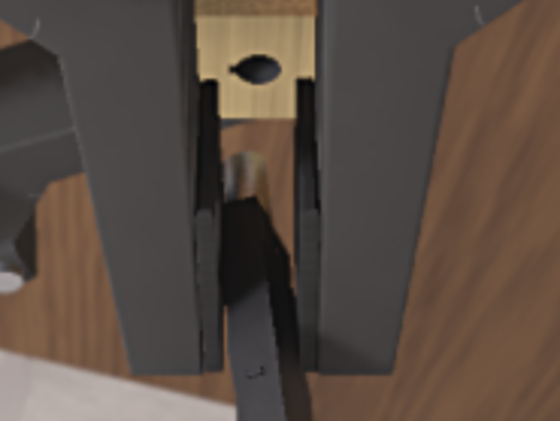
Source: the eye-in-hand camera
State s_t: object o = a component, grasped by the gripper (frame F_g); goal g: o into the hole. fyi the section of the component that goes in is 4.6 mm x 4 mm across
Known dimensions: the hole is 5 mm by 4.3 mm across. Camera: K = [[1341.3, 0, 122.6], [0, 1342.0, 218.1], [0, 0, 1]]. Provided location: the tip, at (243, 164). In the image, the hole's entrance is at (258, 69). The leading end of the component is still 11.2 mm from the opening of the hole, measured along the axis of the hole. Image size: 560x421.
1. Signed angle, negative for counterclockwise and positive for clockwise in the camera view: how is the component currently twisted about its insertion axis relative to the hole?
-19°
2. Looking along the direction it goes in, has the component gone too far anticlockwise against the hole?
Yes
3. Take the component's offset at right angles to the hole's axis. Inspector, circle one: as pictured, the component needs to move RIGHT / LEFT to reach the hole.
Right
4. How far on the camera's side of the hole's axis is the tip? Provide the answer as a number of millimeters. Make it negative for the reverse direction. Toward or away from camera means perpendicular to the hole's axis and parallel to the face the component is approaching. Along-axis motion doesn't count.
0.0
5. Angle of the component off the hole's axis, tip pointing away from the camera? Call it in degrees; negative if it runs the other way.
0
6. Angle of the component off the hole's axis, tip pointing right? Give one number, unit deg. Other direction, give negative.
-6
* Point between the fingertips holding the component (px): (259, 303)
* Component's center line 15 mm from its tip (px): (261, 306)
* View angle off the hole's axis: 49°
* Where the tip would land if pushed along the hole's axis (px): (244, 70)
